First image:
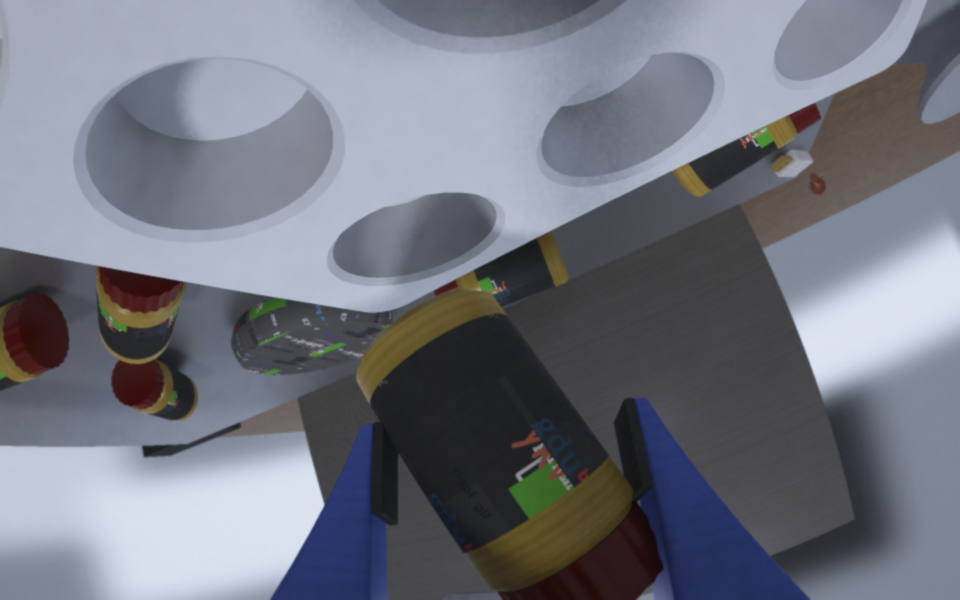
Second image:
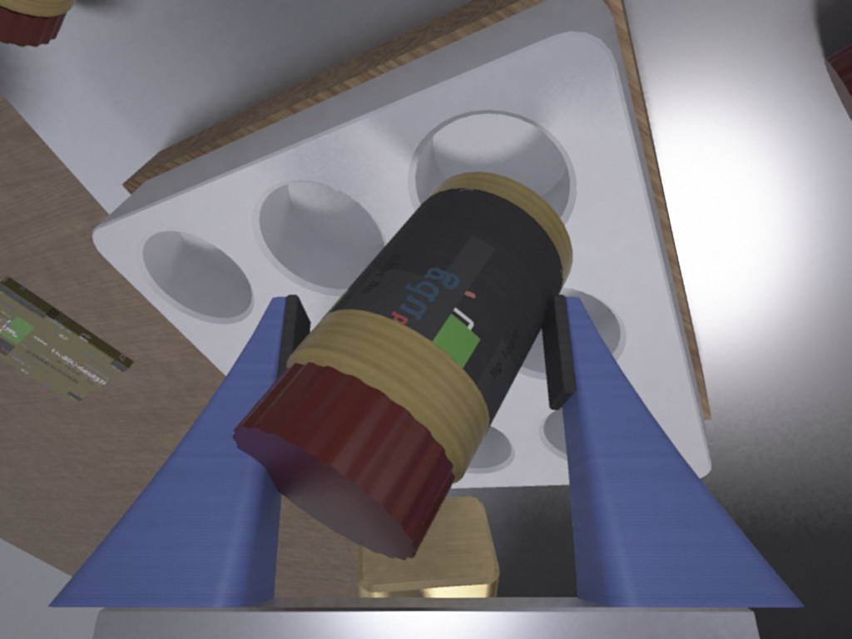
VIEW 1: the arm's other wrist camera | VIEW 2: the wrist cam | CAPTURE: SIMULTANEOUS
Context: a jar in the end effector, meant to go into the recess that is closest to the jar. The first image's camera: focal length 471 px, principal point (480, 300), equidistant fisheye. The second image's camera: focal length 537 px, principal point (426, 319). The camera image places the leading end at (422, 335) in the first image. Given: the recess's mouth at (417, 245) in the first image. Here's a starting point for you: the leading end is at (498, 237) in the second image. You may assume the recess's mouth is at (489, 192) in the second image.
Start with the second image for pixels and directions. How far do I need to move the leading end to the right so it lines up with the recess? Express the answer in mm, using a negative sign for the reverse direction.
-4

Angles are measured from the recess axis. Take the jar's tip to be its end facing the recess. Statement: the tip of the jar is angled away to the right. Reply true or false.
true

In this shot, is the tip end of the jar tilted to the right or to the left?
It's tilted to the right.

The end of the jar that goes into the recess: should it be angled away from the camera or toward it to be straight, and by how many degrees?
Away from the camera, 6°

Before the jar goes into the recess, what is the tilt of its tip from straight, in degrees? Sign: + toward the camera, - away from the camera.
+6°

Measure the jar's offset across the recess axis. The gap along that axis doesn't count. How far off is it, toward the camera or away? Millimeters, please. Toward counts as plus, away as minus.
+2 mm

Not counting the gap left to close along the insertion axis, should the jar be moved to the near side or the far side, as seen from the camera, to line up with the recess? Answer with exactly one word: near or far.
far
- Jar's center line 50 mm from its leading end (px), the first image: (559, 537)
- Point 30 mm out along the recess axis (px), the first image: (456, 375)
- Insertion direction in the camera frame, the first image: [-0.30, -0.91, 0.29]
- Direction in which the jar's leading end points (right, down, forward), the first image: [-0.55, -0.76, 0.34]
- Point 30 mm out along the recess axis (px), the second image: (469, 271)
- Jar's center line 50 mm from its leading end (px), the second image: (373, 419)
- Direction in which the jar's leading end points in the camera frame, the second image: [0.48, -0.68, 0.56]
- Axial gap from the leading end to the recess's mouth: 19 mm
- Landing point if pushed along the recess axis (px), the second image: (508, 188)
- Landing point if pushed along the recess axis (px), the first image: (400, 254)
